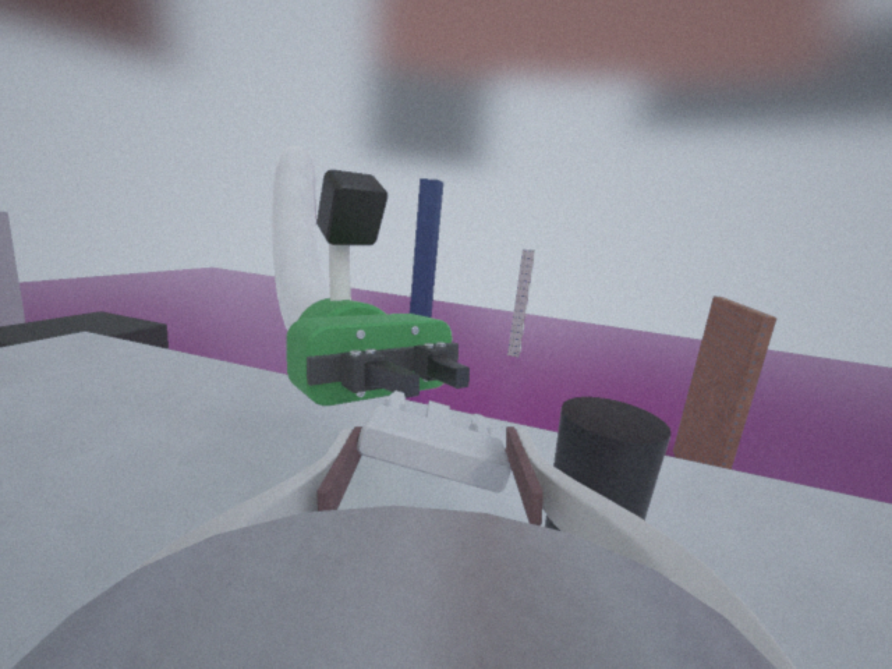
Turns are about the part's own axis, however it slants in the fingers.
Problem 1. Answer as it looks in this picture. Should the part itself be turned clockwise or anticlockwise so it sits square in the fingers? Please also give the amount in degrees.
Anticlockwise, 16°
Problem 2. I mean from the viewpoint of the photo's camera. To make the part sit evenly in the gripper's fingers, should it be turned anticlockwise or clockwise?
Anticlockwise
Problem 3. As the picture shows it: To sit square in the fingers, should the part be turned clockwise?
No
